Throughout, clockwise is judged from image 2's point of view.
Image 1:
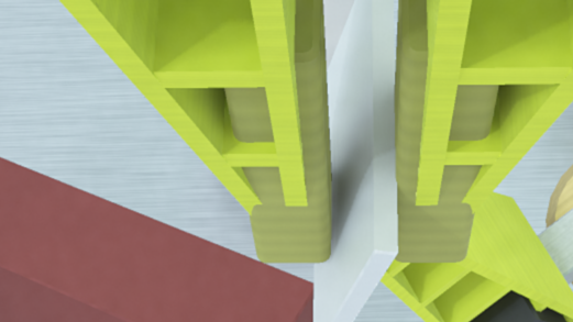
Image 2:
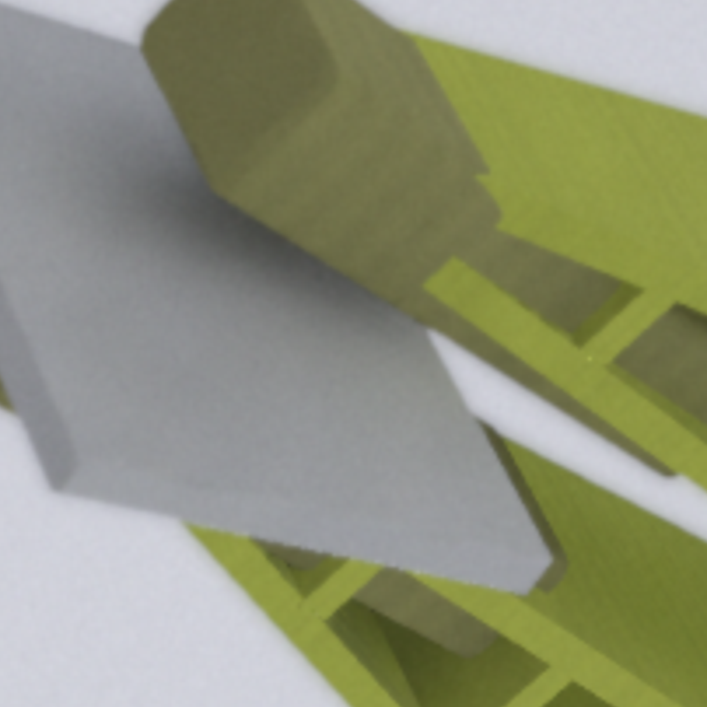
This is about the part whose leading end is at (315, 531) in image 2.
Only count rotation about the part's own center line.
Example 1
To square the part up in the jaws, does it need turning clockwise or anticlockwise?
clockwise
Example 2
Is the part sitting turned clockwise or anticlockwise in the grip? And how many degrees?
15° anticlockwise
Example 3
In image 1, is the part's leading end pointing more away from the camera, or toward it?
away
